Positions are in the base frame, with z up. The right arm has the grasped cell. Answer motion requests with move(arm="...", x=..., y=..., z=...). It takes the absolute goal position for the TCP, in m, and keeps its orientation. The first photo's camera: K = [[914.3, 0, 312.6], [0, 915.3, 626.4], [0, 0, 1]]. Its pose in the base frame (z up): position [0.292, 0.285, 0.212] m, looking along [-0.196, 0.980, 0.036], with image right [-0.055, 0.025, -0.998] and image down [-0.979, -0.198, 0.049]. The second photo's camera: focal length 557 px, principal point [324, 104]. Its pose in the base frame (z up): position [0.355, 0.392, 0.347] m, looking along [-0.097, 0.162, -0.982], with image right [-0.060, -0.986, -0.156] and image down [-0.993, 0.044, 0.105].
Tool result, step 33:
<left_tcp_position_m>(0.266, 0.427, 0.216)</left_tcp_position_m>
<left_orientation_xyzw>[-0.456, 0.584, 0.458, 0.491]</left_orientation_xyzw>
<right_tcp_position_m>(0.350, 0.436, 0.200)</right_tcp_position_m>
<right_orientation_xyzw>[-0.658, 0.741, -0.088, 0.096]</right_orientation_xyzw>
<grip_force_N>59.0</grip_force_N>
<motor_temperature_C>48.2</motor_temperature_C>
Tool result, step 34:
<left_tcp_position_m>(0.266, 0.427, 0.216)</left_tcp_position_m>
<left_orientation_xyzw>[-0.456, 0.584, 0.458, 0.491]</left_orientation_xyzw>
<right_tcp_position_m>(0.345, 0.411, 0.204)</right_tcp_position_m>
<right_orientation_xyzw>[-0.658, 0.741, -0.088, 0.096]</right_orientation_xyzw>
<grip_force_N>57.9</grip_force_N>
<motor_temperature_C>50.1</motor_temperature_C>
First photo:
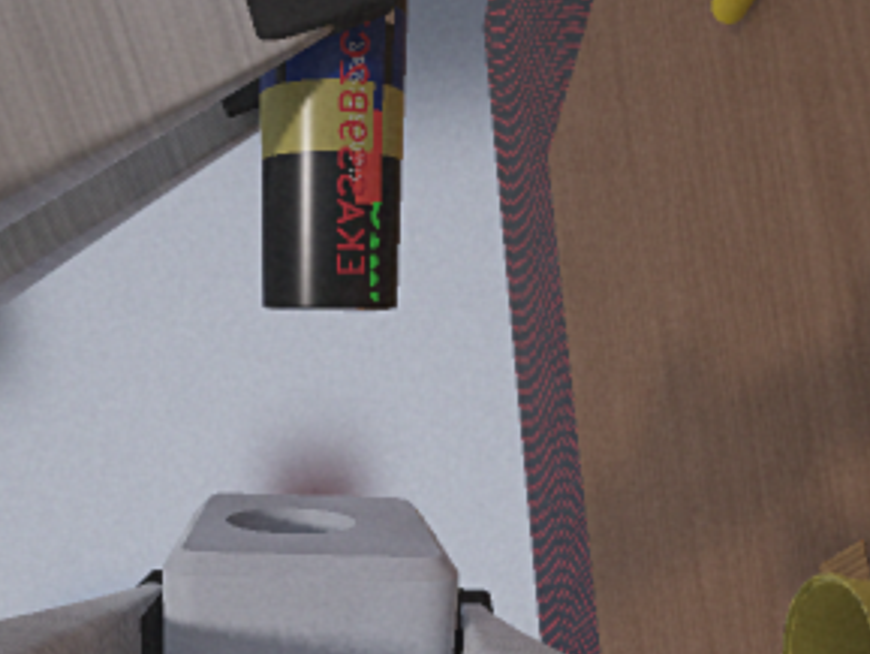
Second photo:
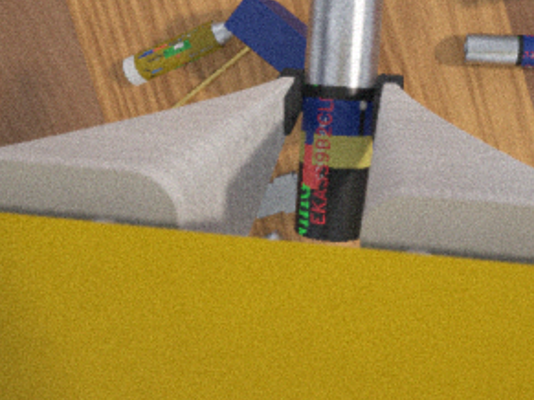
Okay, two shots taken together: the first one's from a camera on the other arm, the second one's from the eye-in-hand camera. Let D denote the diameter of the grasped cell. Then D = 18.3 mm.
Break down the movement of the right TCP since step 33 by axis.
(-0.005, -0.025, 0.004)

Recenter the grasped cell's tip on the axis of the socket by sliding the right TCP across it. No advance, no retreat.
move(arm="right", x=0.345, y=0.411, z=0.209)

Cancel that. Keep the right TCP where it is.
move(arm="right", x=0.345, y=0.411, z=0.204)
